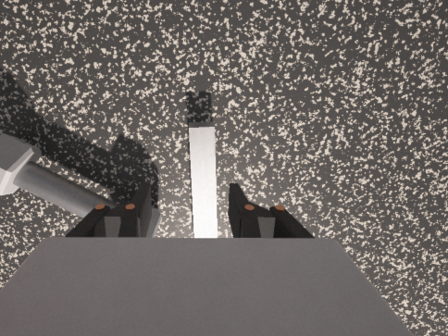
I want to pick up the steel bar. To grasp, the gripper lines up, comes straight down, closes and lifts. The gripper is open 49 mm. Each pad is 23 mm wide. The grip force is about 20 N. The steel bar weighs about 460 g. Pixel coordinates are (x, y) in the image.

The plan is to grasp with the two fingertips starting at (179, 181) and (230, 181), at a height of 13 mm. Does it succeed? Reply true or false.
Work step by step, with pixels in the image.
Way in: clear.
The fingers overlap it by 6 mm from their tips.
Width at the pads: 23 mm
Once gripped, the pads press on it head-on.
Weight: about 460 g
Center of mass: (203, 192), 13 mm horizontally from the middle of where it's gripped
The pads can hold that.
Answer: true
